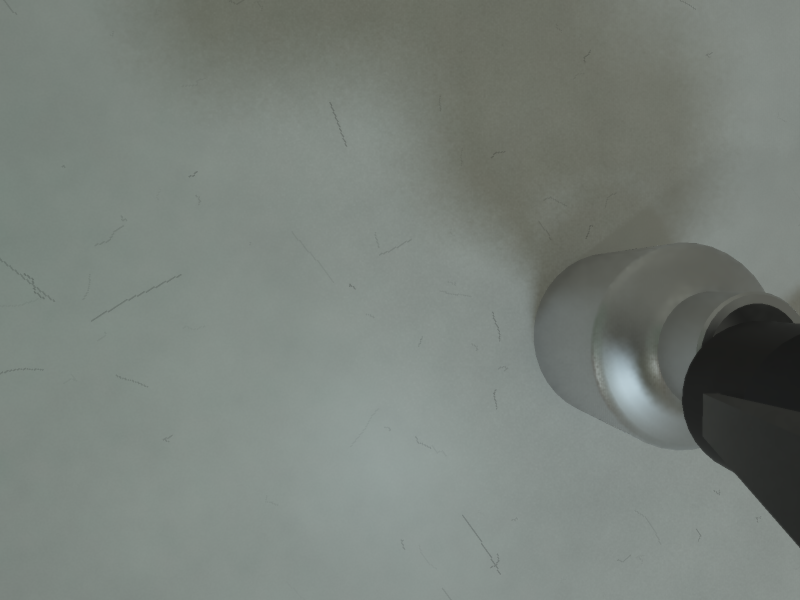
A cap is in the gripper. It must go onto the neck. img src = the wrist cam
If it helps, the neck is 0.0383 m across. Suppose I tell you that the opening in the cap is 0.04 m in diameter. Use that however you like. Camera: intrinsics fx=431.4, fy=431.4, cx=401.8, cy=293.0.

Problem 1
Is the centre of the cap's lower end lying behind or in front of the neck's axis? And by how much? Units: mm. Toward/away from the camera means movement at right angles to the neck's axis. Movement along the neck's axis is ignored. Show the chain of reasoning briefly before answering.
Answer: Leading end at [759, 398], neck at [757, 358]
Gap along the axis ≈ 3.8 mm
Pushed straight on, it lands at [746, 394]
Its miss has a component of 3.7 px toward the viewer
Scale that way ≈ 3.05 px/mm
Offset = 3.7 / 3.05 = 1.2 mm
=> 1.2 mm in front
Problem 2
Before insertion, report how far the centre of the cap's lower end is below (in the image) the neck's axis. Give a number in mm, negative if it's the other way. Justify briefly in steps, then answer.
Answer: Leading end at [759, 398], neck at [757, 358]
Gap along the axis ≈ 3.8 mm
Pushed straight on, it lands at [746, 394]
Its miss has a component of 38.2 px toward the bottom of the picture
Scale that way ≈ 3.5 px/mm
Offset = 38.2 / 3.5 = 10.9 mm
=> 10.9
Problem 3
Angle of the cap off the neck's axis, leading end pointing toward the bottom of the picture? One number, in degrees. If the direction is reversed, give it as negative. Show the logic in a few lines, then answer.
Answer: Leading end at [759, 398]
10 mm back along its center line: [791, 407]
If it were straight, that would be at [797, 407]
The difference has a component of 1.3 px toward the bottom of the picture
At about 3.94 px/mm, that's 1.3 / 3.94 = 0.3 mm
Its tail end leans asin(0.3 / 10) = 2° that way, so its leading end points toward the top of the picture
=> -2
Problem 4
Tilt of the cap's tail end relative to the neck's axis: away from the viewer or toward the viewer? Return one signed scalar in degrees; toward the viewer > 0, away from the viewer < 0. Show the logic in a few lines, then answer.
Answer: If it were straight, the cap would be seen about 49° from end-on
It's seen about 40° from end-on
Its tail end leans 49 - 40 = 9° toward the viewer, so its leading end points away from the viewer
=> 9
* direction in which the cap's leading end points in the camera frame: [0.01, -0.01, 1.00]
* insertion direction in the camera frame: [-0.14, -0.01, 0.99]
